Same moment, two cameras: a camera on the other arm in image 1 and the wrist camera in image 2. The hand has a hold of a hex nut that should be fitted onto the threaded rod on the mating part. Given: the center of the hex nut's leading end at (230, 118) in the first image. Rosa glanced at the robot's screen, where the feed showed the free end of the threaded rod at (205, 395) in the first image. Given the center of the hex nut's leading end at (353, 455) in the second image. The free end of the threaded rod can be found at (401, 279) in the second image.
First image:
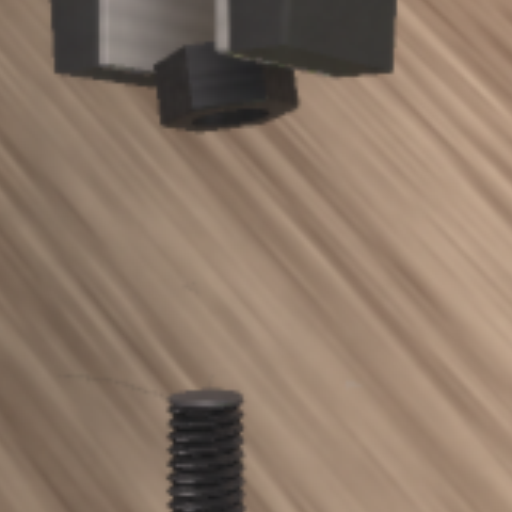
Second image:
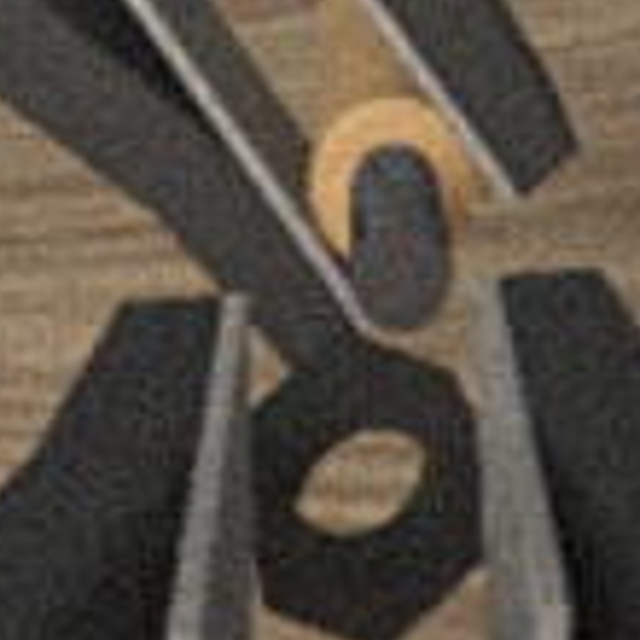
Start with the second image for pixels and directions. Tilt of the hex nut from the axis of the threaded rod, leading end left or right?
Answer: Left
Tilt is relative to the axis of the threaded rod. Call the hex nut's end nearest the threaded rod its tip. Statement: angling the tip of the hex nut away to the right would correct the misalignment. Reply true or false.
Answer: true
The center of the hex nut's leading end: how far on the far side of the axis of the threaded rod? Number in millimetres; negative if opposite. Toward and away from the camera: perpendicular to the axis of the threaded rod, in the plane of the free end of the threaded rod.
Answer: -0.3
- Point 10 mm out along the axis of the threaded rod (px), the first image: (204, 294)
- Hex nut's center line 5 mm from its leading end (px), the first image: (224, 72)
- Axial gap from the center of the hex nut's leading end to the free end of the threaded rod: 28.1 mm
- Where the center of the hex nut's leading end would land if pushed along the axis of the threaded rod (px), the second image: (352, 280)
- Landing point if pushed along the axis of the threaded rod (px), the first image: (234, 398)
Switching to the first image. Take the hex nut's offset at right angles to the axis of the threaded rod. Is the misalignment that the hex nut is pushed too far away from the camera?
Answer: No
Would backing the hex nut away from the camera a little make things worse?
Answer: No
